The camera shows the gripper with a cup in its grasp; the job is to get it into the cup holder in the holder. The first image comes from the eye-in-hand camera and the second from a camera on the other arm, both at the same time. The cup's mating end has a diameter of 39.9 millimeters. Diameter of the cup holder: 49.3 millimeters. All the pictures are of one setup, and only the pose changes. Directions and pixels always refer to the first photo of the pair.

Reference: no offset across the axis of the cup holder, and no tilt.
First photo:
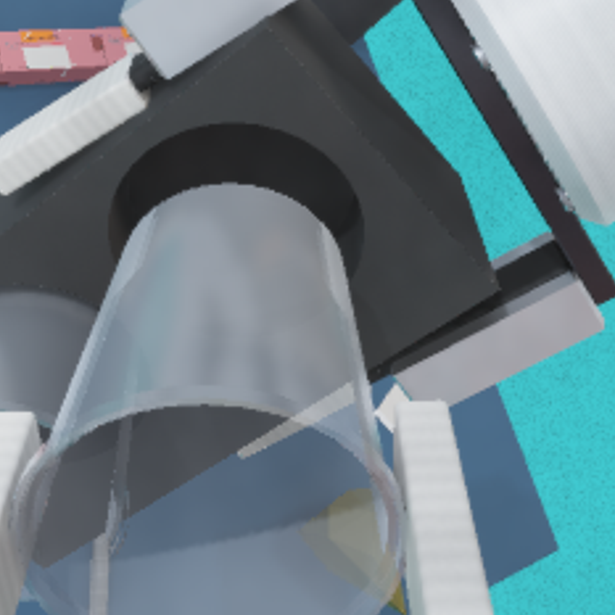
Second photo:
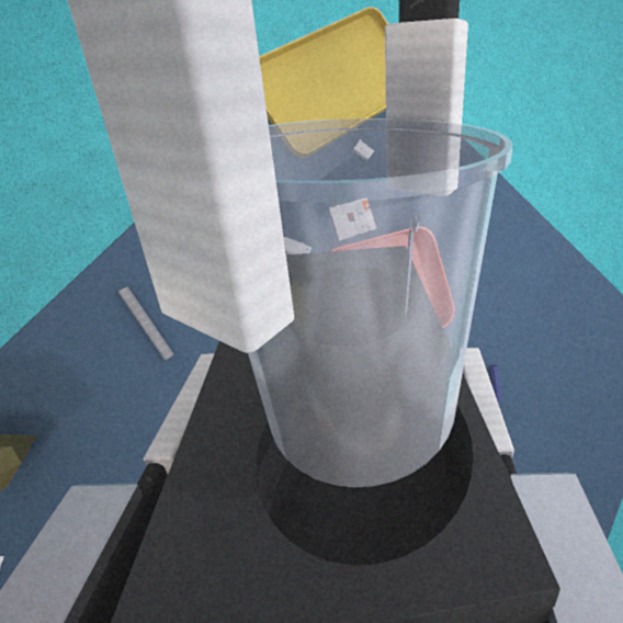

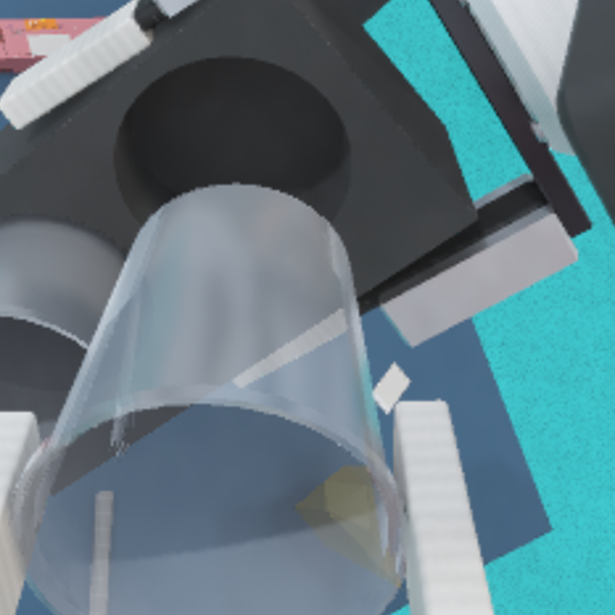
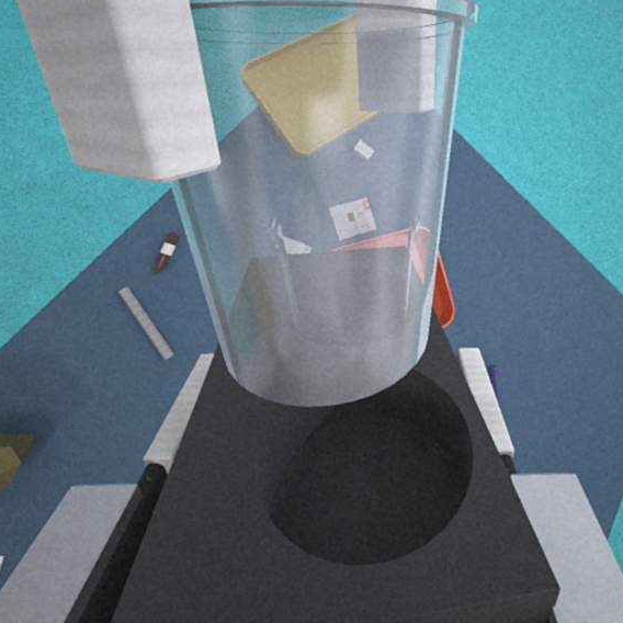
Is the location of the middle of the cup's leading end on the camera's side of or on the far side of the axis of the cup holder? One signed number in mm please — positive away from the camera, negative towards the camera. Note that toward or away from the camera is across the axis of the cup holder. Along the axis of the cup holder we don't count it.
5.5
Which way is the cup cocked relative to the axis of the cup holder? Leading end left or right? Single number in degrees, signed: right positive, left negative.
1.2
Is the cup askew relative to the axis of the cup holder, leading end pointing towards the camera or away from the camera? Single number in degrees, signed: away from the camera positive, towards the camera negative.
-0.6
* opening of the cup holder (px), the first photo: (233, 167)
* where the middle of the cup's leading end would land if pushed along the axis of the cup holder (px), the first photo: (246, 191)
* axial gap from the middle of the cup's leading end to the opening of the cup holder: 31.2 mm

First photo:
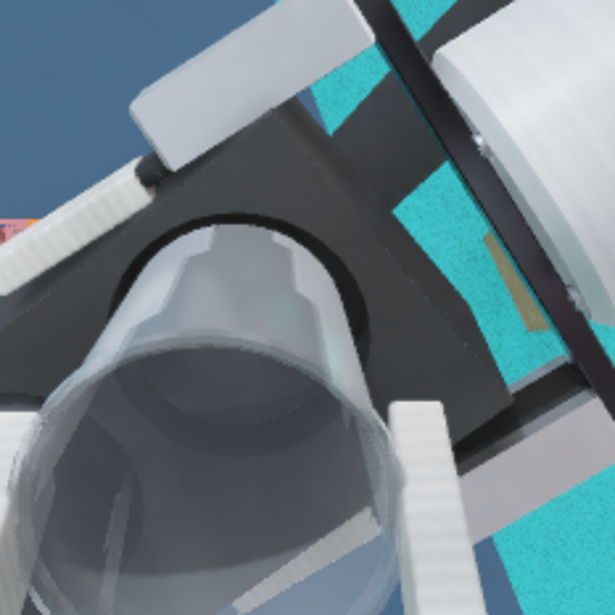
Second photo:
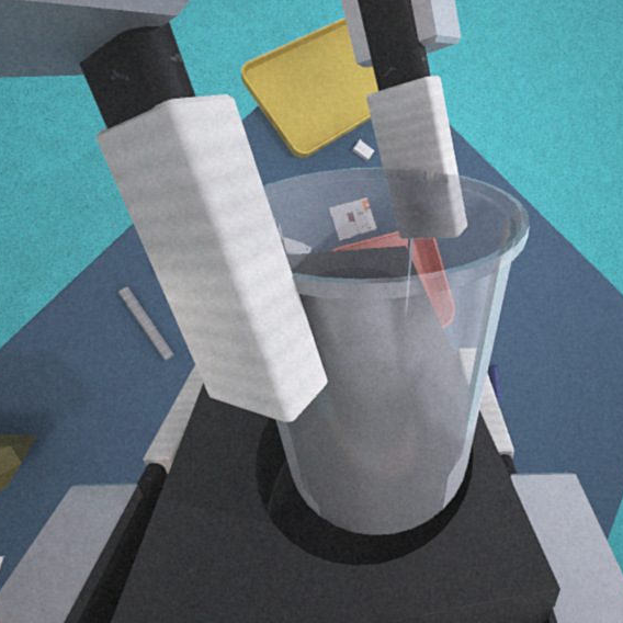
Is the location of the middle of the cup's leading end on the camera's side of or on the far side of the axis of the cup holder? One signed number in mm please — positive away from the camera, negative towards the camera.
-3.4
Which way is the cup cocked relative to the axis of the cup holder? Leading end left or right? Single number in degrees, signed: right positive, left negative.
0.0
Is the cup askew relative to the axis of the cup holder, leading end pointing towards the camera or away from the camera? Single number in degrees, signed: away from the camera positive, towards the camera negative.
0.1
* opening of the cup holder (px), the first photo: (238, 338)
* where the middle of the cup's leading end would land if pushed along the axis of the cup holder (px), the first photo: (236, 321)
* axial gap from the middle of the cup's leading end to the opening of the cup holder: 2.9 mm

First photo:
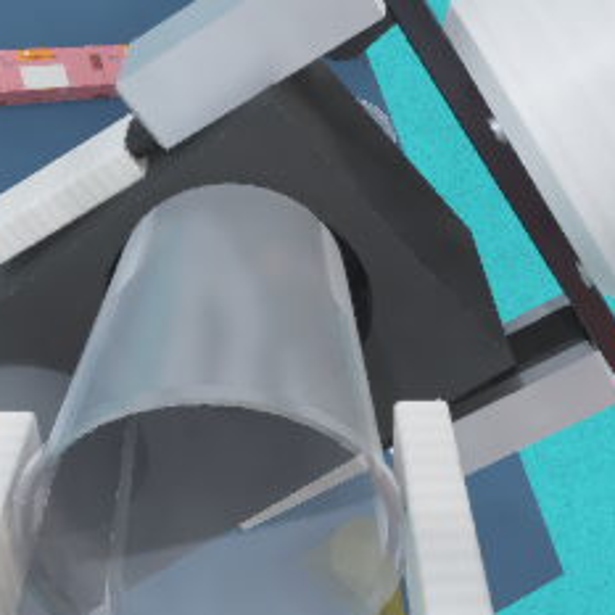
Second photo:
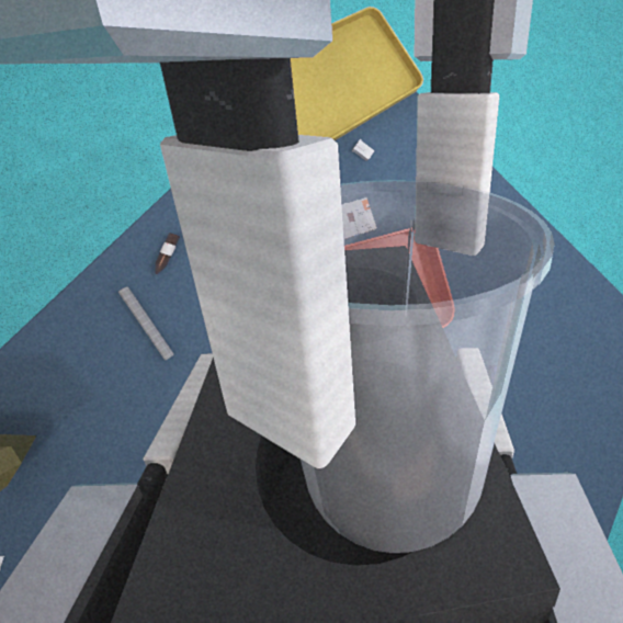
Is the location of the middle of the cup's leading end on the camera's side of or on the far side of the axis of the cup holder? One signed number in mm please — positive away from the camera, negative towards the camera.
-7.2
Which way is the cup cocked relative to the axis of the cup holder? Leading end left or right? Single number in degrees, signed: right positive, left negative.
0.0
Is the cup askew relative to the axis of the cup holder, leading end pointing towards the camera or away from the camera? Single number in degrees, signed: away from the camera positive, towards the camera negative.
0.0
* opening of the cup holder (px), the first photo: (238, 311)
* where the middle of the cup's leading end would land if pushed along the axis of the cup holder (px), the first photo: (232, 278)
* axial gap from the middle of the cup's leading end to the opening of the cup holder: 0.3 mm

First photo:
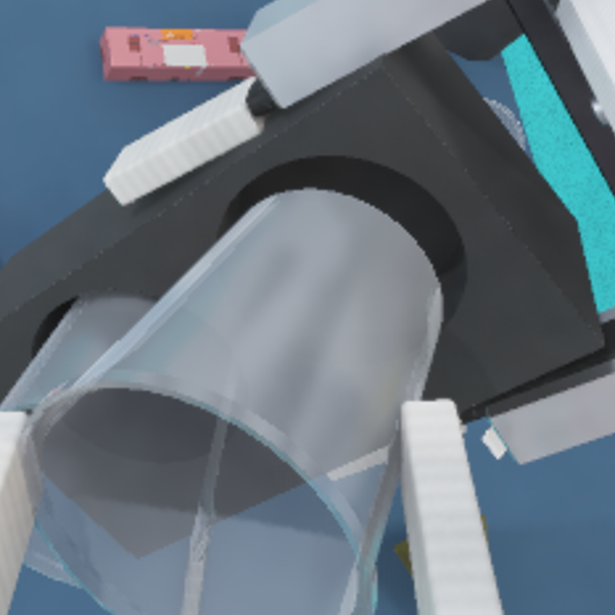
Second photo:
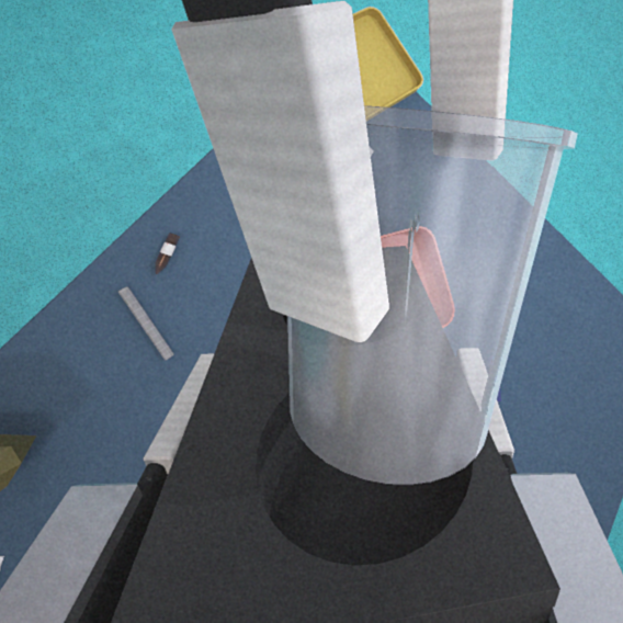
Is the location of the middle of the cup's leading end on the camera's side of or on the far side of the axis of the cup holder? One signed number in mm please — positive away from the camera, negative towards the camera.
-6.8
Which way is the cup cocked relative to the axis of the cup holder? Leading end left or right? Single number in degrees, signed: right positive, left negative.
12.5
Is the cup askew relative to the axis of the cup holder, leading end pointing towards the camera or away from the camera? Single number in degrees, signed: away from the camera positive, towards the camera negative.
-1.8
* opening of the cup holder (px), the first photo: (338, 266)
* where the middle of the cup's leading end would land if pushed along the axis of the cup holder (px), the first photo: (341, 237)
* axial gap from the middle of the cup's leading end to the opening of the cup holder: 16.2 mm

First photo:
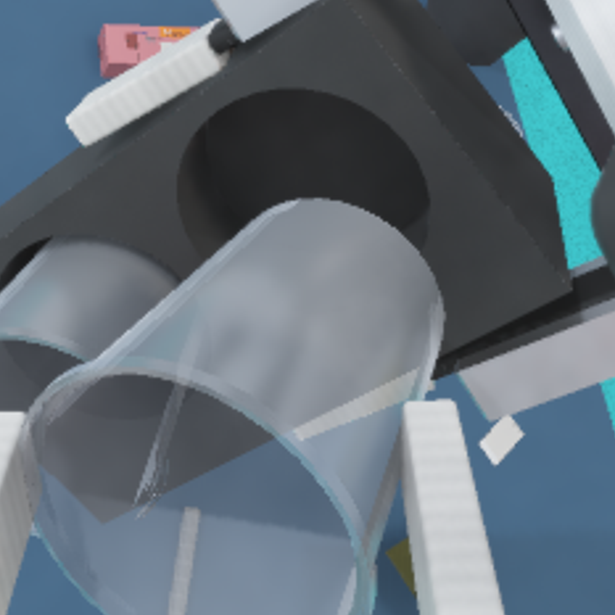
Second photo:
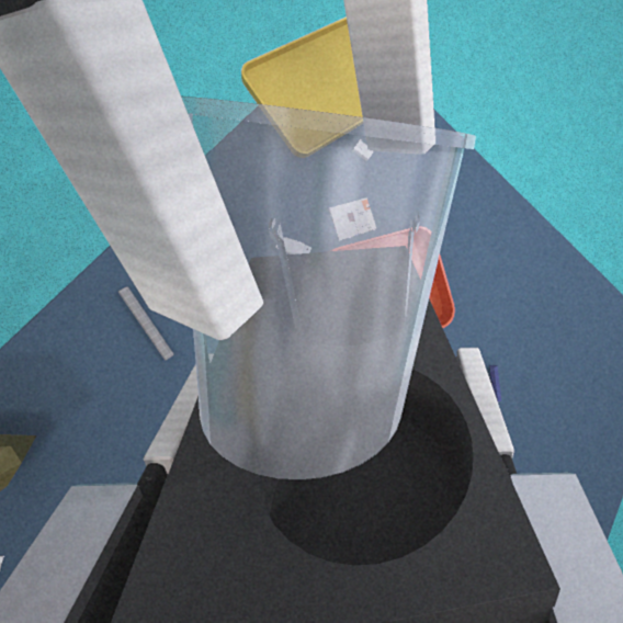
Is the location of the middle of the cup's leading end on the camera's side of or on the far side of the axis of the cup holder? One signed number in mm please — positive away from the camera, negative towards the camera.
6.1
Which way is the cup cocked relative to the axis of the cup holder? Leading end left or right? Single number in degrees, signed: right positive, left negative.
12.5
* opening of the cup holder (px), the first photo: (300, 207)
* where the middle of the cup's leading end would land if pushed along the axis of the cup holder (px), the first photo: (345, 247)
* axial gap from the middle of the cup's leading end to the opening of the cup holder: 17.3 mm
